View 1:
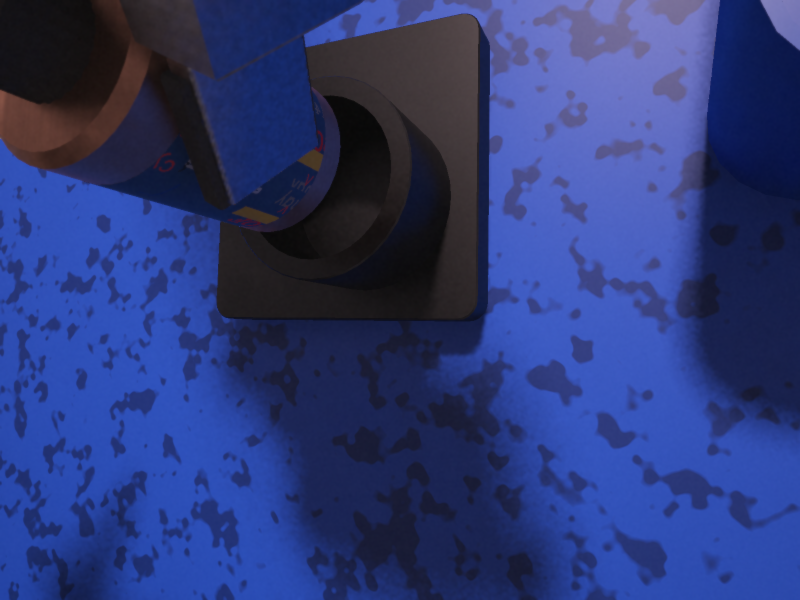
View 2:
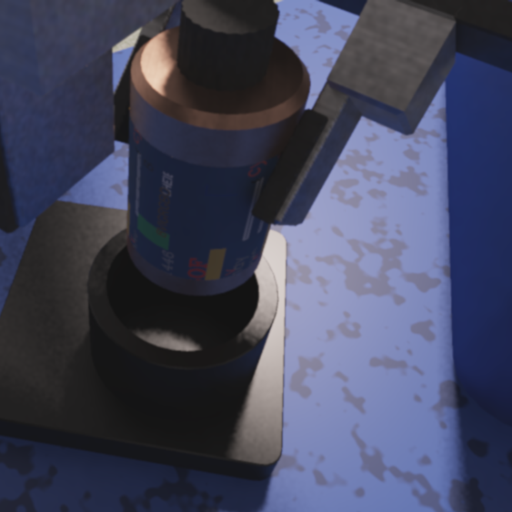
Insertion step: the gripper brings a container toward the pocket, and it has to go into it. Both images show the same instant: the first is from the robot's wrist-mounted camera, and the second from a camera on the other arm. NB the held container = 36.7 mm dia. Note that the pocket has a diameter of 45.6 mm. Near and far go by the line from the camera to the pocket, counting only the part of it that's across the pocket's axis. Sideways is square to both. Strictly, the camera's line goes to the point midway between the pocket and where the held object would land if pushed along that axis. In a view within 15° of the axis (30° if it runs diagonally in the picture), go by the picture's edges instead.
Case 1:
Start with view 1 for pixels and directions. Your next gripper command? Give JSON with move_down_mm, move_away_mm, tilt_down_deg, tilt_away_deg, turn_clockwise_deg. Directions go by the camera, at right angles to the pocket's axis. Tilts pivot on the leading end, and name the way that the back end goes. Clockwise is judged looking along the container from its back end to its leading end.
{"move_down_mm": -0.1, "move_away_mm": 1.7, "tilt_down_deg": 0, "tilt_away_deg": 0, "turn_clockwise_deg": 0}

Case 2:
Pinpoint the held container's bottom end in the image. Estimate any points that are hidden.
(277, 158)

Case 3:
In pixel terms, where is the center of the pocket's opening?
(315, 176)

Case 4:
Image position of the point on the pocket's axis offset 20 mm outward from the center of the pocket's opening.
(270, 154)

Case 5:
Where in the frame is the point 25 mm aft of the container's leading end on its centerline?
(203, 120)

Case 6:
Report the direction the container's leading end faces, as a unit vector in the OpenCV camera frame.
[0.39, 0.08, 0.92]

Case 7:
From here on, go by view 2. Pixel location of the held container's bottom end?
(193, 245)

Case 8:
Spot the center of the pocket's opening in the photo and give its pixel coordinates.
(182, 284)

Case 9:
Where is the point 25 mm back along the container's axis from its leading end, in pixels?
(204, 177)

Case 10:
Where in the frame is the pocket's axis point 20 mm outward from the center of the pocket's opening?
(189, 240)

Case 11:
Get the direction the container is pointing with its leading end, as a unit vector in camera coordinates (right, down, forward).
[-0.02, 0.62, 0.78]

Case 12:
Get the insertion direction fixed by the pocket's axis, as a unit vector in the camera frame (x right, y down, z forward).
[-0.02, 0.62, 0.78]

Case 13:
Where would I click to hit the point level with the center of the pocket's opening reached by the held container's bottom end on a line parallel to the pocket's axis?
(187, 287)

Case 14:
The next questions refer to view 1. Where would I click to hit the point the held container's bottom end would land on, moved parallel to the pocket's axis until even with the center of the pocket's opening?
(319, 179)
